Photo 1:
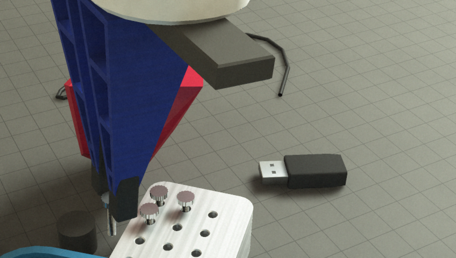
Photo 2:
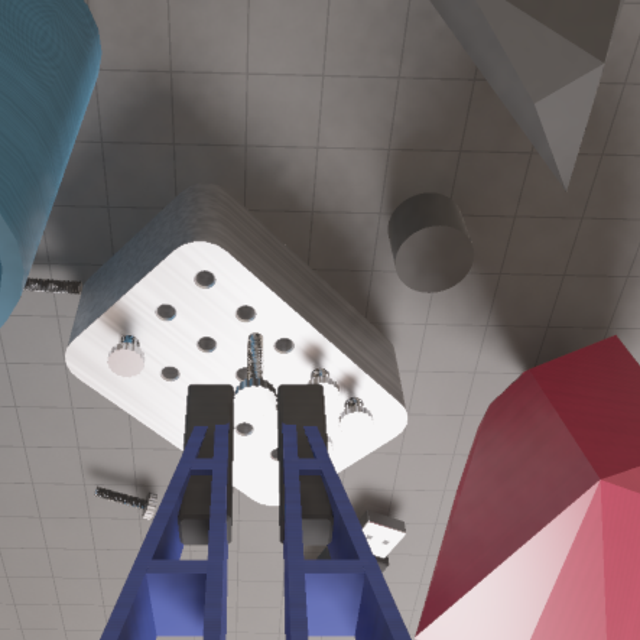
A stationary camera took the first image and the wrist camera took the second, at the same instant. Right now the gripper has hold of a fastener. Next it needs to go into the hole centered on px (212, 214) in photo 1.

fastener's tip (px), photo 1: (111, 233)
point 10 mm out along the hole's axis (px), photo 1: (213, 194)
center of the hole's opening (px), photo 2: (278, 454)
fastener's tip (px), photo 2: (255, 337)
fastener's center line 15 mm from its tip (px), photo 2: (255, 397)
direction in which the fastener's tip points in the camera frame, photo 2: [0.00, -0.72, 0.70]
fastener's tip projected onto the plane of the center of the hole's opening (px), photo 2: (255, 293)
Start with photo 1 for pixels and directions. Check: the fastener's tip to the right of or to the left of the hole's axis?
left
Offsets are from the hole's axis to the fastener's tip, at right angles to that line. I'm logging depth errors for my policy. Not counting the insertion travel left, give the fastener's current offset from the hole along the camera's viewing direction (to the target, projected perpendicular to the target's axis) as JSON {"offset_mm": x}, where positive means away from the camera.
{"offset_mm": -23.9}
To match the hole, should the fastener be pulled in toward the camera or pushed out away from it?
Pushed out
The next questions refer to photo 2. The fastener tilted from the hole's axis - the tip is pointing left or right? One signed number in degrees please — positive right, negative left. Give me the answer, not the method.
0
